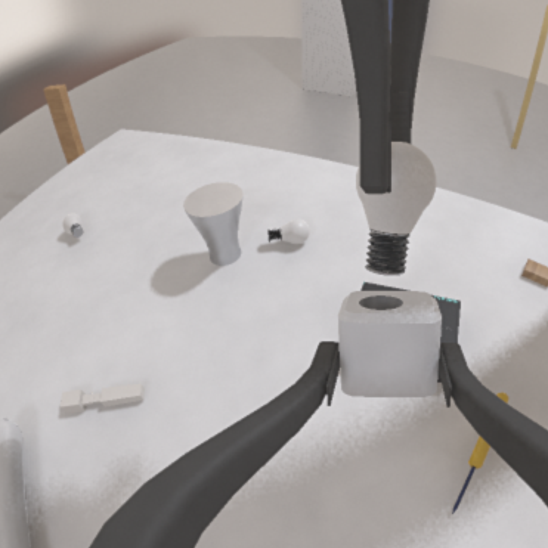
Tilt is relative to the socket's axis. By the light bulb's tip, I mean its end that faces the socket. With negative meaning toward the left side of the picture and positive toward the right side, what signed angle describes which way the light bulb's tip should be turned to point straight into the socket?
+7°

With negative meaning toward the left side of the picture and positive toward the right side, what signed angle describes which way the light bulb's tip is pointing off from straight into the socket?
-7°

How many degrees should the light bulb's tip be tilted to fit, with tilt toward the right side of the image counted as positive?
7°

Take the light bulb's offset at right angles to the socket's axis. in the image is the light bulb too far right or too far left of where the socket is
too far right

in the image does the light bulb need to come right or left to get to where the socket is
left

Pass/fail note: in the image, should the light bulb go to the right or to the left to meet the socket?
To the left
